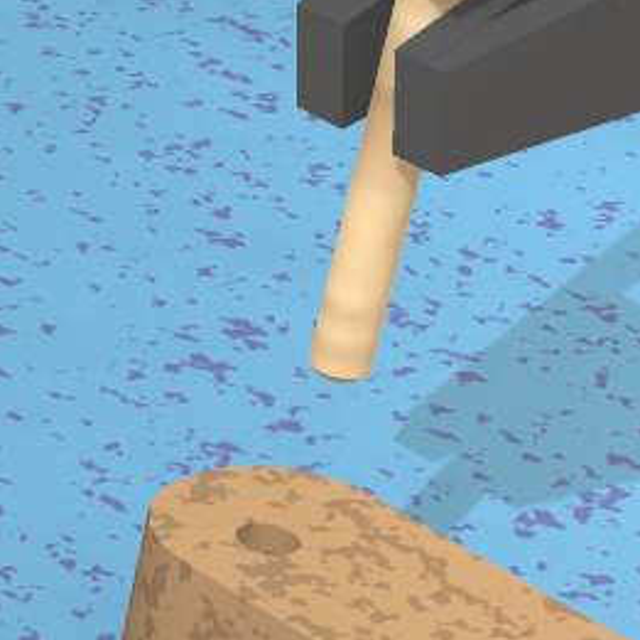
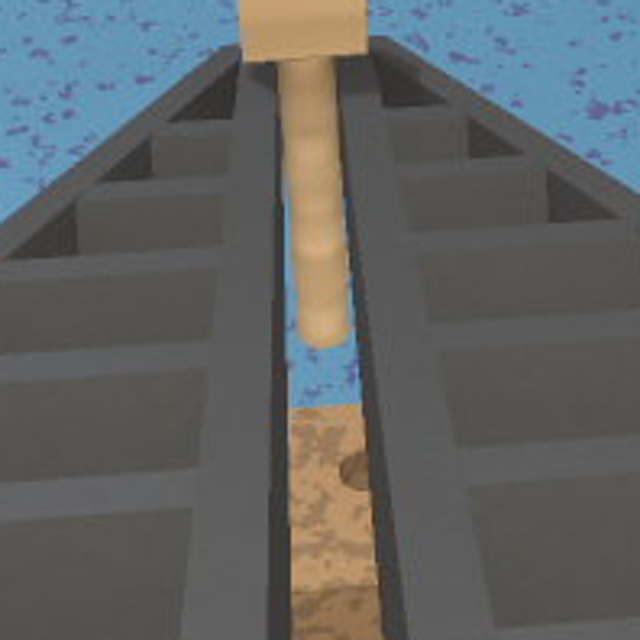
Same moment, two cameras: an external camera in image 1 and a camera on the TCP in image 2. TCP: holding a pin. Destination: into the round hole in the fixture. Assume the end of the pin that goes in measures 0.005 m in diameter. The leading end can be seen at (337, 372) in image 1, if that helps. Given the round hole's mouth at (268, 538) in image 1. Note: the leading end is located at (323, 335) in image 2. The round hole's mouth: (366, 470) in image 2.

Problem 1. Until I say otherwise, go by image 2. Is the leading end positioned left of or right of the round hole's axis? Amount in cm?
left, 0.34 cm
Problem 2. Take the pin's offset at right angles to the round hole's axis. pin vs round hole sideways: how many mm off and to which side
3.4 mm, left
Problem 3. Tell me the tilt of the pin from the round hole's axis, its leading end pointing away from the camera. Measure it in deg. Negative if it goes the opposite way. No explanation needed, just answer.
0.3
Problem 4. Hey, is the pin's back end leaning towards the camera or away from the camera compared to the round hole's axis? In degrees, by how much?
towards, 0.3°
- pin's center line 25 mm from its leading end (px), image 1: (411, 76)
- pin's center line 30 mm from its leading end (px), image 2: (306, 71)
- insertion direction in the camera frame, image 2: [0.02, 0.89, 0.46]
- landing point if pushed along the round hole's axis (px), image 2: (331, 468)
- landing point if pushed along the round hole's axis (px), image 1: (293, 558)
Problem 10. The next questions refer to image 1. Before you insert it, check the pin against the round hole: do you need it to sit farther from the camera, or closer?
Farther
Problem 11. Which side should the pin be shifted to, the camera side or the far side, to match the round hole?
The far side, 2.5 mm.
